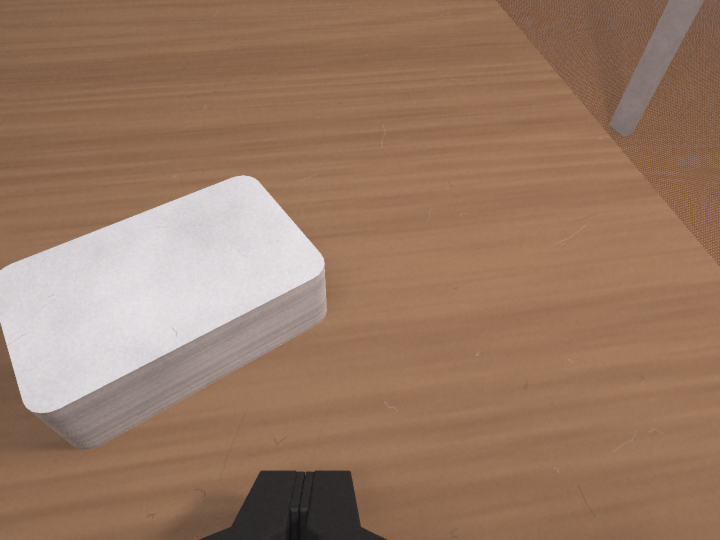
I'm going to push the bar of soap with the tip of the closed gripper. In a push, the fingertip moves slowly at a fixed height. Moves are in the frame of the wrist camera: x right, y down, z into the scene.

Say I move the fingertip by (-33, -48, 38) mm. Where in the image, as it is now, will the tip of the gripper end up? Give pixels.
(215, 303)

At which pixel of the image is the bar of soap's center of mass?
(174, 295)

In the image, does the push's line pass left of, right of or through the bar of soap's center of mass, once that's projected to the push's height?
Right of it

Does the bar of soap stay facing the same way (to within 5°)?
No.
